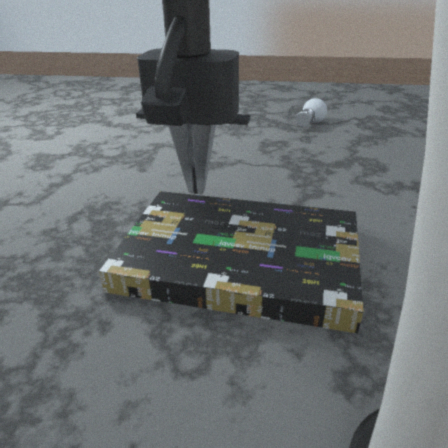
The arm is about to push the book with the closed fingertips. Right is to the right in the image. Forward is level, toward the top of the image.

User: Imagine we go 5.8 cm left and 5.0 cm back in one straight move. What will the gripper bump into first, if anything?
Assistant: The book
